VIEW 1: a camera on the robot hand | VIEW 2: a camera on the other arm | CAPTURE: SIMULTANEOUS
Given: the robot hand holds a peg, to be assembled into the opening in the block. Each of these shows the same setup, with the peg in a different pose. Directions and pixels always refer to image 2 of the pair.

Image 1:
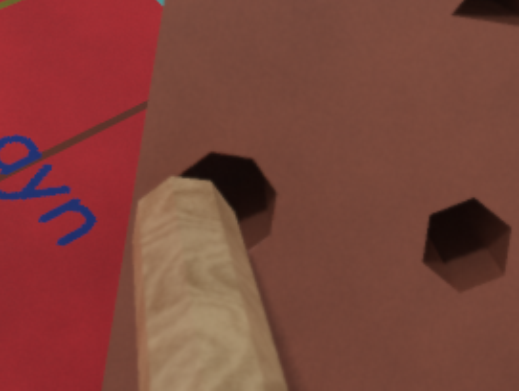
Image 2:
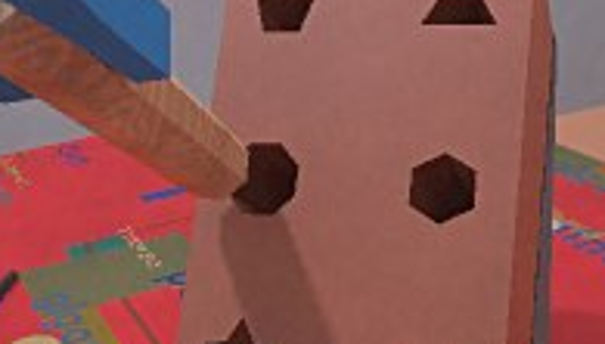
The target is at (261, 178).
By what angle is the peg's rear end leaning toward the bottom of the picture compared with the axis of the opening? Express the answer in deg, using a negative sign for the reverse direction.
2.2
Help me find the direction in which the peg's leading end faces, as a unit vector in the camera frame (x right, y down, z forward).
[0.27, 0.21, 0.94]

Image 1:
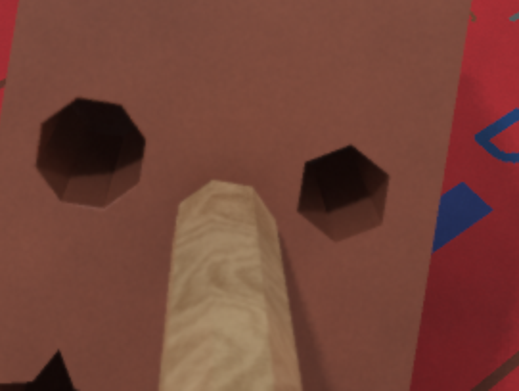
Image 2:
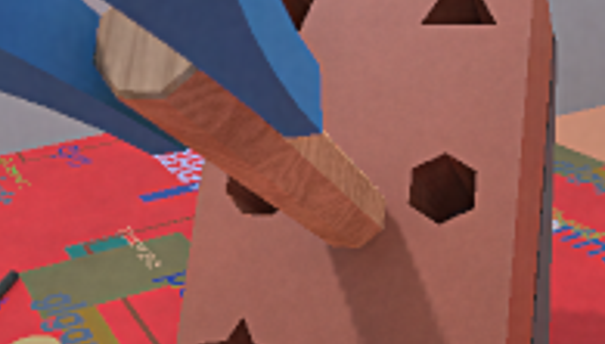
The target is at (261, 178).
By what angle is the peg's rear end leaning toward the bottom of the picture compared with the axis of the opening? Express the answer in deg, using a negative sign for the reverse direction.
0.0
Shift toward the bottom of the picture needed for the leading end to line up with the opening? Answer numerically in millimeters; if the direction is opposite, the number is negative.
-10.3
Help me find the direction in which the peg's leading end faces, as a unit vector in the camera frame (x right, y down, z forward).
[0.35, 0.24, 0.91]

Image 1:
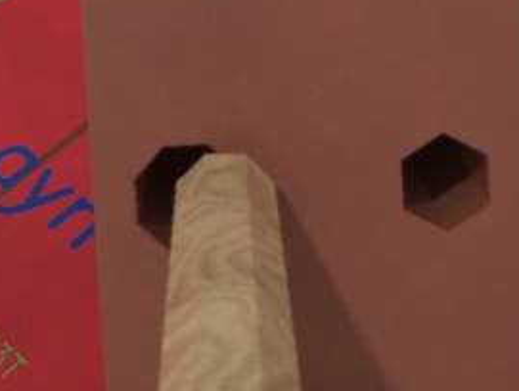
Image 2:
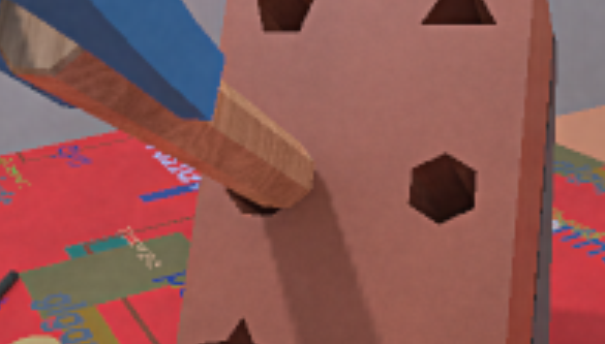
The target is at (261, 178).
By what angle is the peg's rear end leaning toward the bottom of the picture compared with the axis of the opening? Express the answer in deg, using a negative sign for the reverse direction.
2.6
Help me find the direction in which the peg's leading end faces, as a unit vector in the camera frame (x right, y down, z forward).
[0.35, 0.19, 0.92]
